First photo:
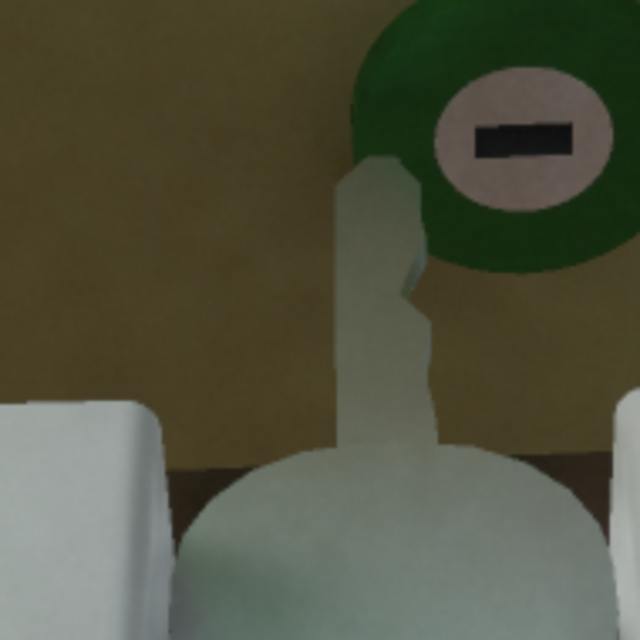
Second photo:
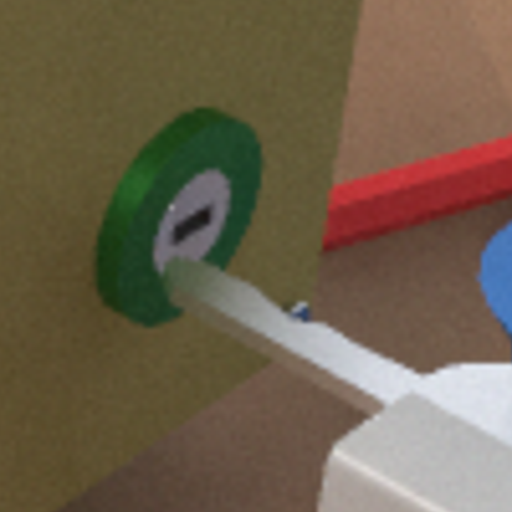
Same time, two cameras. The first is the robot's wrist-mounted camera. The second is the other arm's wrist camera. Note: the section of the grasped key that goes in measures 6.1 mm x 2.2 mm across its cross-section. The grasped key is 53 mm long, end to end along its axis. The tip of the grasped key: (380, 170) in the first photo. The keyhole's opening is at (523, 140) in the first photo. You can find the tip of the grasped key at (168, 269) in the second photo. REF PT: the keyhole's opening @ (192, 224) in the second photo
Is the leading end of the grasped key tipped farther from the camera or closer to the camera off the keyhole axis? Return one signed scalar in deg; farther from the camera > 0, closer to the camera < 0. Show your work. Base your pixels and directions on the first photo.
If it were straight, the grasped key would be seen about 37° from end-on
It's seen about 37° from end-on
Its tail end leans 37 - 37 = 0°
Answer: 0

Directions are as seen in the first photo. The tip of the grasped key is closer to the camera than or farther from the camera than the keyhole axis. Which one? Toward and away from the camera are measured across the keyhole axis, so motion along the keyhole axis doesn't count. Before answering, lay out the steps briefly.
The first photo: leading end at (380, 170), keyhole at (523, 140)
The second photo: leading end at (168, 269), keyhole at (192, 224)
Let g be the gap along the axis, d the offset away from the first photo's camera, and s the offset to the right in the first photo
s ≈ -9.7 mm
In the first photo it looks 1.0 mm out along the axis: 0.6 g + 0.8 d + 0.04 s = 1.0
In the second photo it looks 0.0 mm out along the axis: 0.88 g + 0.3 d + 0.36 s = 0.0
Solving: g = 4.5 mm, d = -1.7 mm
Answer: Closer

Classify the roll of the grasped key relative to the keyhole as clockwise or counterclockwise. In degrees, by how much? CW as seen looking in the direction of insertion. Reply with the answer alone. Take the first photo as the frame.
Clockwise, 1°
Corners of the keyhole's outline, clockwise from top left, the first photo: (474, 126), (572, 121), (572, 154), (475, 158)
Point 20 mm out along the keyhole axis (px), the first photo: (541, 331)
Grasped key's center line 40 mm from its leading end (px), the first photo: (393, 606)
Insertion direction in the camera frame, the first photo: [-0.01, -0.68, 0.74]
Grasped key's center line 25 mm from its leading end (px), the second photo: (376, 383)
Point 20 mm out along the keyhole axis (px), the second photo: (351, 310)
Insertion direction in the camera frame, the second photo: [-0.72, -0.41, 0.56]
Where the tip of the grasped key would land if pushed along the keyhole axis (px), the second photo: (132, 249)
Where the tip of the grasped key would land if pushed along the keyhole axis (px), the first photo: (379, 129)
